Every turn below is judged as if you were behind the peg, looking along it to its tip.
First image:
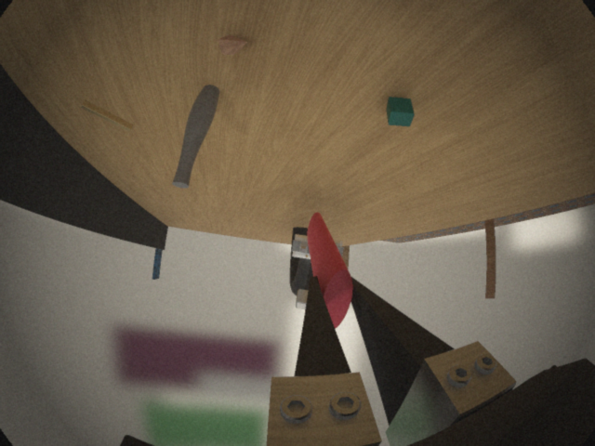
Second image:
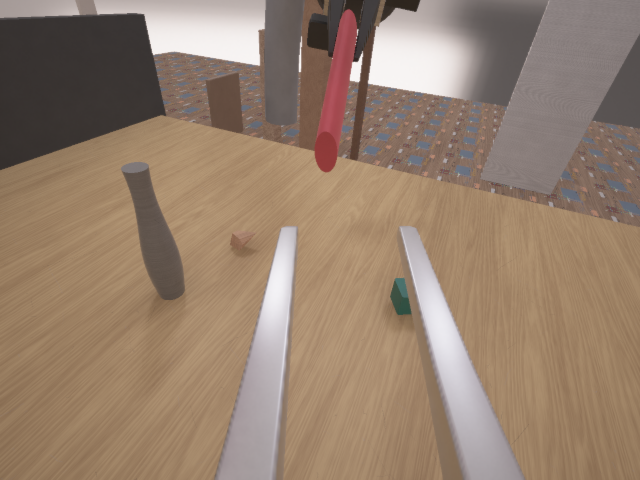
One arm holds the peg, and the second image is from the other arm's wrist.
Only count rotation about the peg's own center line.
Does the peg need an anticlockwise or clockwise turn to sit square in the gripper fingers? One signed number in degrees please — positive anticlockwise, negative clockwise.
6.4
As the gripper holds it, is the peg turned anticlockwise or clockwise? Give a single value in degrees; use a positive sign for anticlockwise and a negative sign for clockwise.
-6.4
